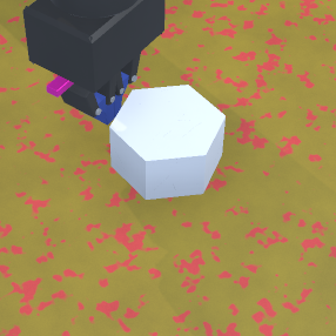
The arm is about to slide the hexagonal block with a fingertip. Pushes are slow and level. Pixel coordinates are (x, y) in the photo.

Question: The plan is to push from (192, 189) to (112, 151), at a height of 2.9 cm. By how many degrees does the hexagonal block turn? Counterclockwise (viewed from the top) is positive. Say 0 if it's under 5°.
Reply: -34
